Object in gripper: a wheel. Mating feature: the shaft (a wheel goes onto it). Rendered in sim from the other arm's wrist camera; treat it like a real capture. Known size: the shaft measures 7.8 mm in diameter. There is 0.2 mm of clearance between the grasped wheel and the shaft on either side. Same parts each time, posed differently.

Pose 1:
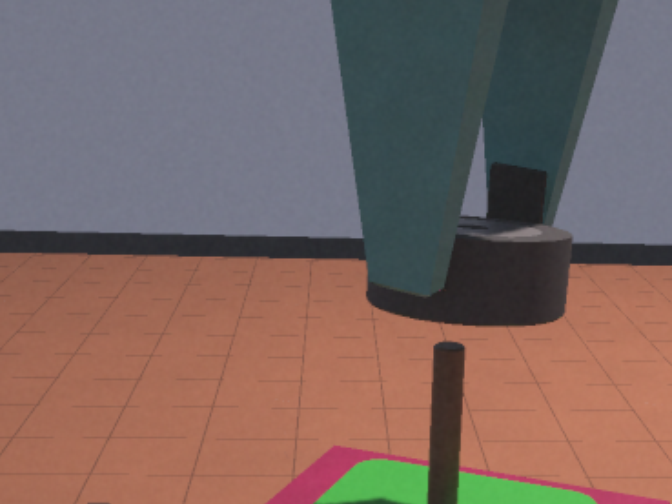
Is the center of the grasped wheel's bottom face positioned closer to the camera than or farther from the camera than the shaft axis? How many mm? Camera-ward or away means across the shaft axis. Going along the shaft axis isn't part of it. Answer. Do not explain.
Closer, 3.0 mm

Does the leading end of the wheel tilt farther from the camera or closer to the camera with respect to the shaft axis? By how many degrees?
Closer, 4.0°
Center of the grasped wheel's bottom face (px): (465, 306)
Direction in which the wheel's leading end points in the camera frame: [-0.07, 0.97, 0.23]

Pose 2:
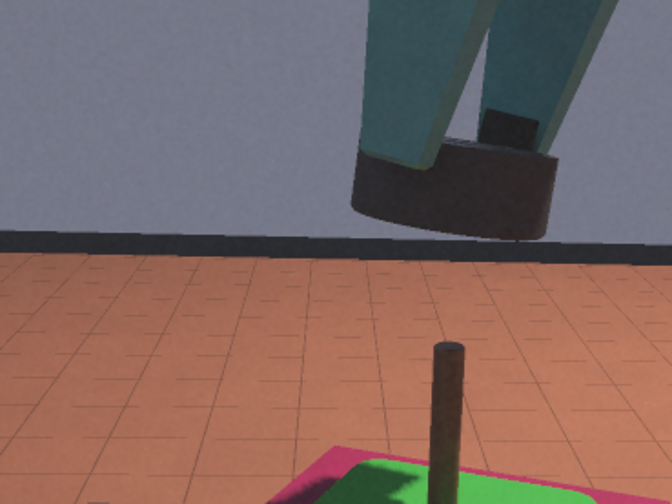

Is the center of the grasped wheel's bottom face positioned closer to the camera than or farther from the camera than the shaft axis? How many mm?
Farther, 5.3 mm

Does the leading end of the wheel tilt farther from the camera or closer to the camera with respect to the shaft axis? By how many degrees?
Closer, 4.2°
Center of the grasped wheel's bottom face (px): (447, 222)
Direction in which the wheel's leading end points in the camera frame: [-0.15, 0.96, 0.23]

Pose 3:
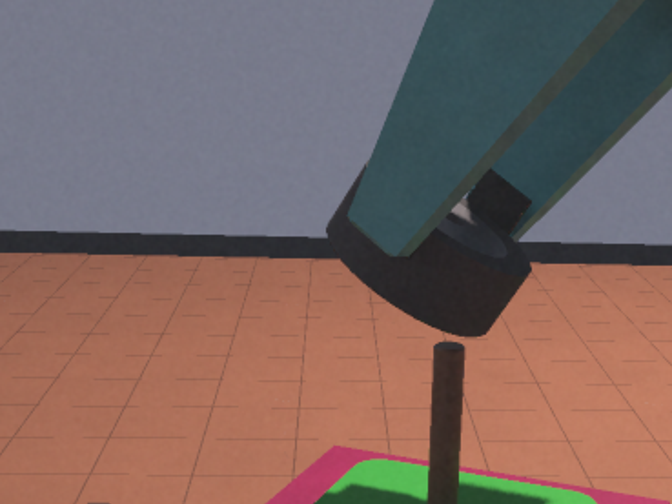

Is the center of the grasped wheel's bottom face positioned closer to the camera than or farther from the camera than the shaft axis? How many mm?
Farther, 6.7 mm

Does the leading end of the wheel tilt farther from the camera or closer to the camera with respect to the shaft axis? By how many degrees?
Farther, 6.6°
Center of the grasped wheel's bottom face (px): (407, 278)
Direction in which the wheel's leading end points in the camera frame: [-0.54, 0.77, 0.35]

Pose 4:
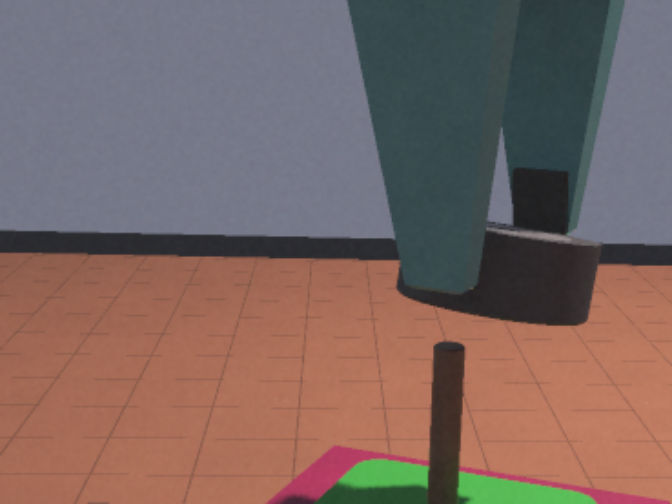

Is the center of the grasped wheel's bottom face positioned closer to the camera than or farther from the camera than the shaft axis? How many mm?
Farther, 4.6 mm

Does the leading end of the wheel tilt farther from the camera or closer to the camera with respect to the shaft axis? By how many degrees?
Closer, 7.3°
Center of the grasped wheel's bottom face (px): (491, 305)
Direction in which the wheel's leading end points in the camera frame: [-0.16, 0.97, 0.18]

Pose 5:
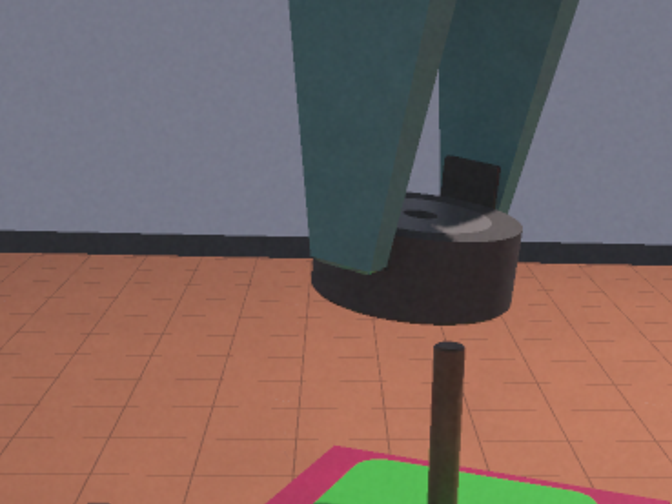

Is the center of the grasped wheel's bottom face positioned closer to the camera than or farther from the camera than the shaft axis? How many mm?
Closer, 5.3 mm

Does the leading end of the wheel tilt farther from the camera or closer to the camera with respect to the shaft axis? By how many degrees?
Farther, 2.7°
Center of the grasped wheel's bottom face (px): (411, 293)
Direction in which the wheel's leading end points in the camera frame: [-0.12, 0.93, 0.34]

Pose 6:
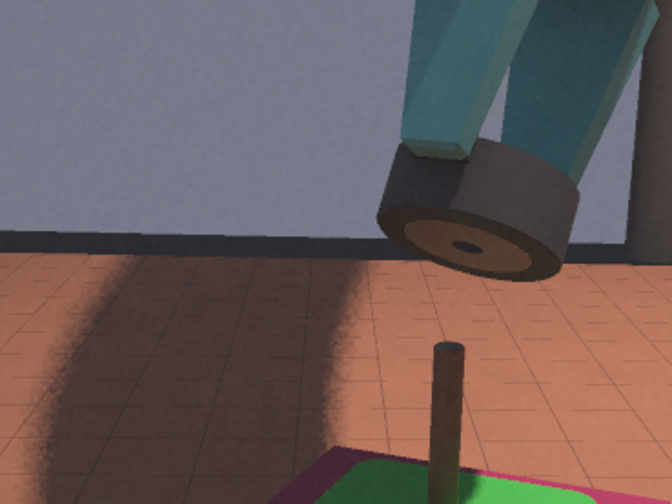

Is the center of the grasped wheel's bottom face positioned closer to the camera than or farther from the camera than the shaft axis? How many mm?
Farther, 10.7 mm

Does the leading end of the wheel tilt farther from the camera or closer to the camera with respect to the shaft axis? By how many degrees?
Closer, 29.0°
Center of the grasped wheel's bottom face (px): (467, 247)
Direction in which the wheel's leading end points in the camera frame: [-0.27, 0.94, -0.19]

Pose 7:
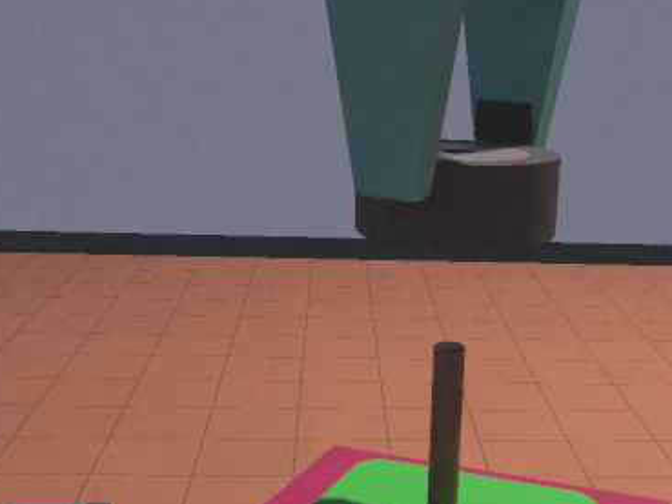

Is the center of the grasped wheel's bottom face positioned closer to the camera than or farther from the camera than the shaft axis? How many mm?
0.0 mm

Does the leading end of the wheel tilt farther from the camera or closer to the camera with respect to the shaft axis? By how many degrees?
0.0°
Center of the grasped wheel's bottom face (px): (454, 232)
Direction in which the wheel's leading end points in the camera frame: [-0.04, 0.95, 0.30]

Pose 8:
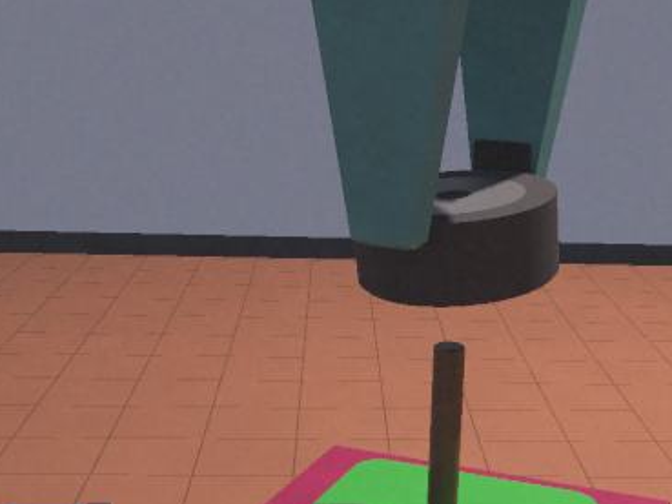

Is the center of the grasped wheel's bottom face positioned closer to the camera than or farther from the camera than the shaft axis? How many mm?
Closer, 4.1 mm

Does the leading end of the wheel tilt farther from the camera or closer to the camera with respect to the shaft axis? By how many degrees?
Farther, 5.5°
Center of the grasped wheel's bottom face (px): (458, 273)
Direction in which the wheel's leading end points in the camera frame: [0.07, 0.92, 0.39]
